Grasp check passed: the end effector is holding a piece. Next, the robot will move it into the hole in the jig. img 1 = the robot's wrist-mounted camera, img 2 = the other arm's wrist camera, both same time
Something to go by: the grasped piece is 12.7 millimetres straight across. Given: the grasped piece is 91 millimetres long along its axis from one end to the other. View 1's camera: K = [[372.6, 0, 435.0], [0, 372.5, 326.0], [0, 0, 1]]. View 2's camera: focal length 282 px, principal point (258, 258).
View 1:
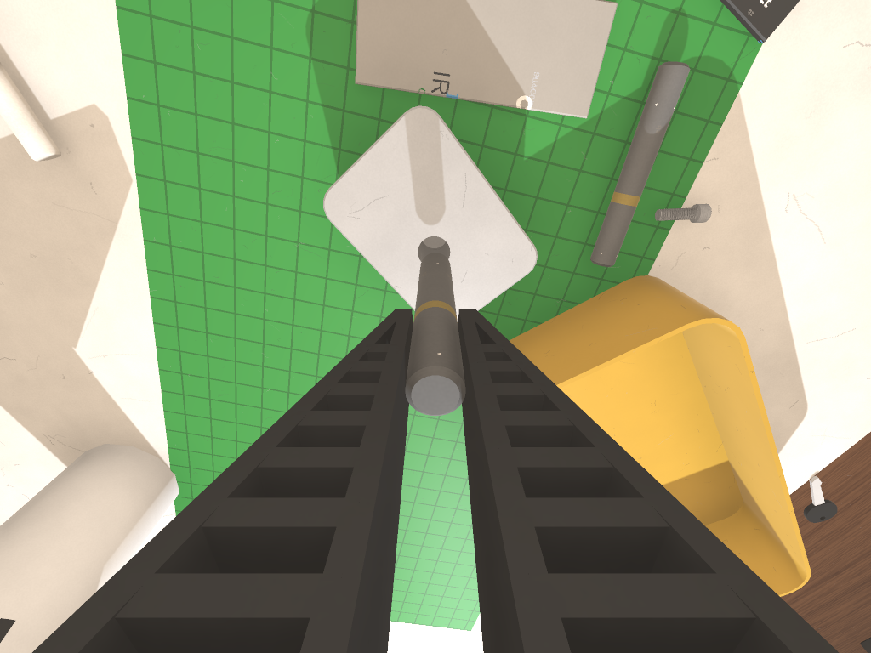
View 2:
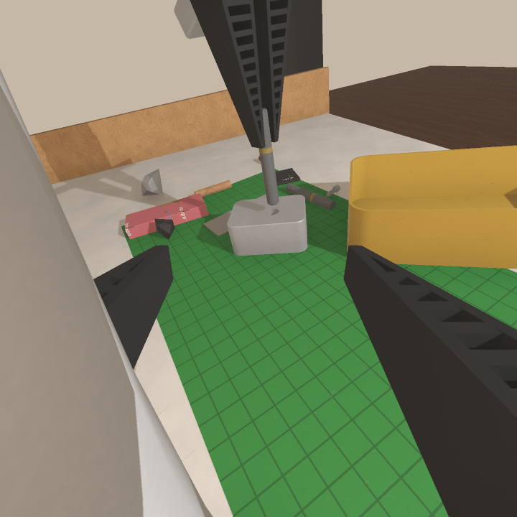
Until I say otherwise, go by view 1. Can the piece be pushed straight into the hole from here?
Not yet. Move the piece 0.7 mm left and 3.1 mm closer to the camera. Then guide it straight in.
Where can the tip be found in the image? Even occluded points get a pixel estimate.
(435, 266)
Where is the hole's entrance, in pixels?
(434, 252)
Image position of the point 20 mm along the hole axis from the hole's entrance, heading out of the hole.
(433, 265)
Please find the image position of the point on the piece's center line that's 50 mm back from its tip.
(435, 314)
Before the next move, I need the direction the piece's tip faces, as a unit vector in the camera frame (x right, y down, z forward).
[0.00, -0.44, 0.90]
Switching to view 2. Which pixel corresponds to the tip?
(273, 202)
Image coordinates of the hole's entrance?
(272, 211)
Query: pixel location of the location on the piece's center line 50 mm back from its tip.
(266, 156)
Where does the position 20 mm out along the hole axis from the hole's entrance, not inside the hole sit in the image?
(269, 195)
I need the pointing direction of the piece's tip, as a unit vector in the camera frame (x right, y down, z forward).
[0.16, 0.78, 0.61]
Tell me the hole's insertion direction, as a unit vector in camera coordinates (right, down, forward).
[0.16, 0.78, 0.61]
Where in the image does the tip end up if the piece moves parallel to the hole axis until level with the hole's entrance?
(274, 212)
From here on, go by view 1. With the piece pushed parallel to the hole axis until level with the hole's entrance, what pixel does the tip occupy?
(435, 259)
